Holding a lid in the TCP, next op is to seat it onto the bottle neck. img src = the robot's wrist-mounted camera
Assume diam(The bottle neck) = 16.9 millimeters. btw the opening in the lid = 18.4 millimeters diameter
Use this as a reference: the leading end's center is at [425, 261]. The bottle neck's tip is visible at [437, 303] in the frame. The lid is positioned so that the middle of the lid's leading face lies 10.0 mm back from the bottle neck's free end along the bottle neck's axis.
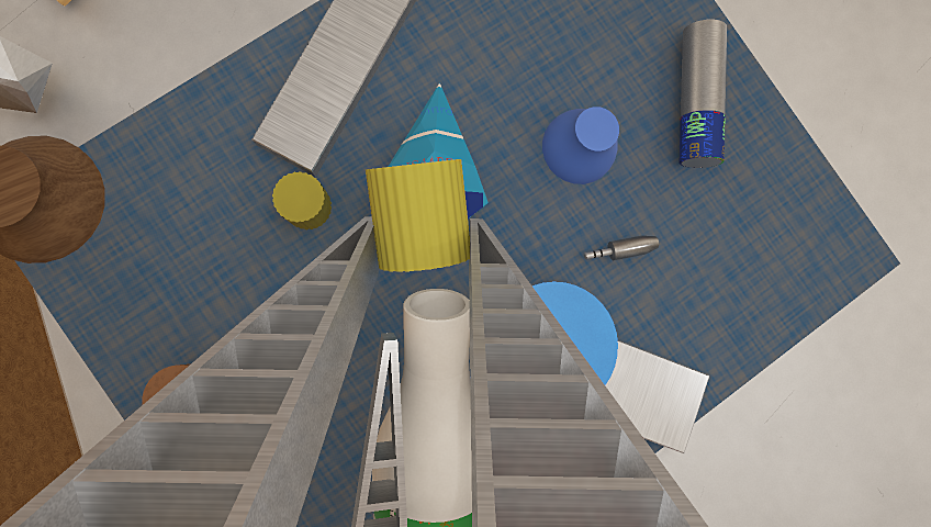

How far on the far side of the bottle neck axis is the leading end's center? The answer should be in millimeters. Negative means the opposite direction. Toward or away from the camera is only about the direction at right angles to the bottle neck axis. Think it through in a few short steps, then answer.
Leading end at [425, 261], bottle neck at [437, 303]
Gap along the axis ≈ 10.0 mm
Pushed straight on, it lands at [425, 297]
Its miss has a component of 6.1 px away from the camera
Scale that way ≈ 1.91 px/mm
Offset = 6.1 / 1.91 = 3.2 mm
Answer: +3.2

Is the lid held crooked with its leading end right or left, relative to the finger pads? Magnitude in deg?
Right, 7°

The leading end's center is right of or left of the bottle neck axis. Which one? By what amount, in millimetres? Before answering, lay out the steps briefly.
Leading end at [425, 261], bottle neck at [437, 303]
Gap along the axis ≈ 10.0 mm
Pushed straight on, it lands at [425, 297]
Its miss has a component of 12.2 px left
Scale that way ≈ 3.99 px/mm
Offset = 12.2 / 3.99 = 3.1 mm
Answer: Left, 3.1 mm

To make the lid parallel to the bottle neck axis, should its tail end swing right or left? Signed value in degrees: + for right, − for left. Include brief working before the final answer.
Leading end at [425, 261]
20 mm back along its center line: [415, 180]
If it were straight, that would be at [426, 183]
The difference has a component of 11.0 px left
At about 4.25 px/mm, that's 11.0 / 4.25 = 2.6 mm
Its tail end leans asin(2.6 / 20) = 7° that way, so its leading end points right
Answer: +7

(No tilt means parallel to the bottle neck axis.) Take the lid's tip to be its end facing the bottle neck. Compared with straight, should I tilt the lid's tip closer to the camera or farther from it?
Farther from the camera.

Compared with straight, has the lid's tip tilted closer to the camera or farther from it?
Closer to the camera.

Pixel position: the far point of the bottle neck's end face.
[437, 288]

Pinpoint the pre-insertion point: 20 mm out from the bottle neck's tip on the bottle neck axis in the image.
[438, 228]

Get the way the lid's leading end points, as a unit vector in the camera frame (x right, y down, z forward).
[0.11, 0.98, 0.18]
